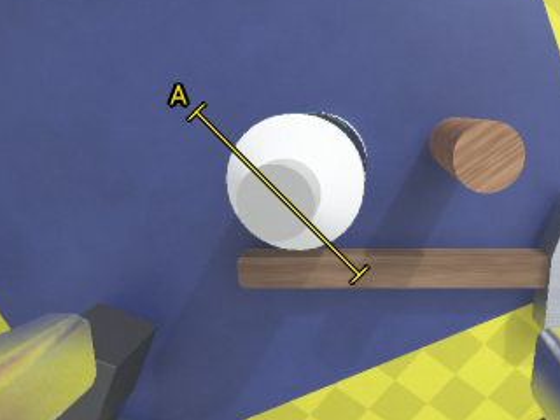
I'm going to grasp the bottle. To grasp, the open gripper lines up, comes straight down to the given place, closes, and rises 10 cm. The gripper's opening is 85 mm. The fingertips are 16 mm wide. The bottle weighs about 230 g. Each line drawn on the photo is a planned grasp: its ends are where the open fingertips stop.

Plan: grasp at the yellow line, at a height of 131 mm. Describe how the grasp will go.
It's held firmly, and lifts cleanly.
